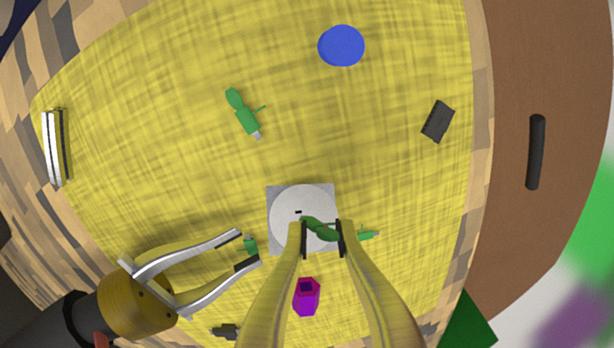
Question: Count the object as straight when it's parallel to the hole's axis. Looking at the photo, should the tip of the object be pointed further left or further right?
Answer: It should be pointed further right.
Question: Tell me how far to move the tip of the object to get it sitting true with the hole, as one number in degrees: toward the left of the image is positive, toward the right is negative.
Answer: -14°
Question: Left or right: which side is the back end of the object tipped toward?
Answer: Right
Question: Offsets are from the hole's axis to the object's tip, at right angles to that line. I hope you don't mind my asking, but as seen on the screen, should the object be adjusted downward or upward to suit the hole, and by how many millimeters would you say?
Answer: Upward, 4 mm
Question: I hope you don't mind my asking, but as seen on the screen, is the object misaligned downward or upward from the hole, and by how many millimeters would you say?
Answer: Downward, 4 mm
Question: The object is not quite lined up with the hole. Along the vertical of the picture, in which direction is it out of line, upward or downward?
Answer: Downward
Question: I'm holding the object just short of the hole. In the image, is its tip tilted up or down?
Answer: Up
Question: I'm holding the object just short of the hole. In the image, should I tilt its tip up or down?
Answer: Down
